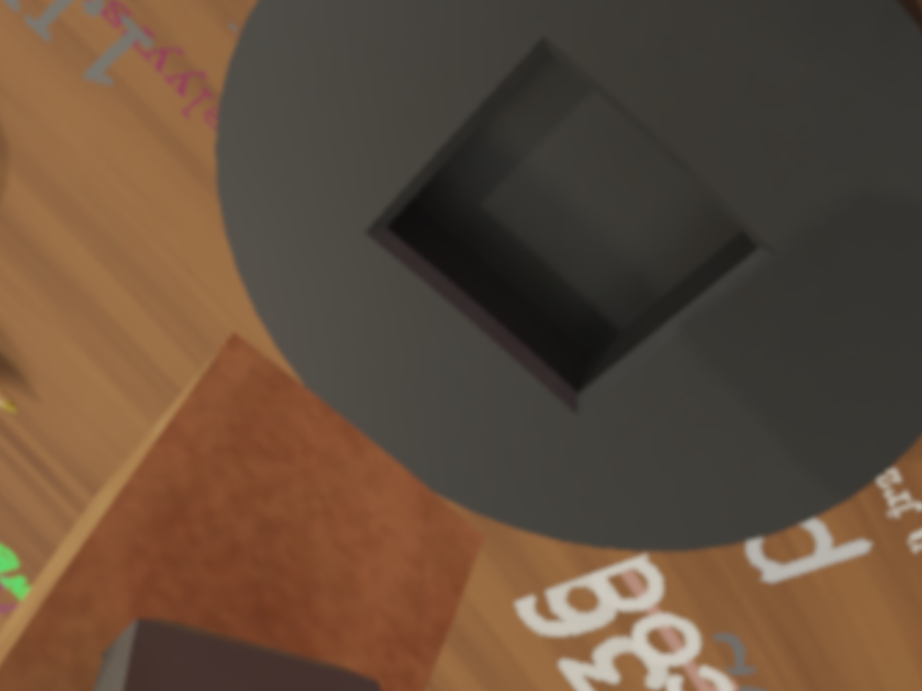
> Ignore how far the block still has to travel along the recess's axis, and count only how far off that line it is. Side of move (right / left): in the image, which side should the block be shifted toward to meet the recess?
Right
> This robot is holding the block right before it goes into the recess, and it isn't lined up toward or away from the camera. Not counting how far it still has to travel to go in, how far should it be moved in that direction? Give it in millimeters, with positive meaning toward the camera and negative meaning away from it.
+12.1 mm
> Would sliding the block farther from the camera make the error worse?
Yes
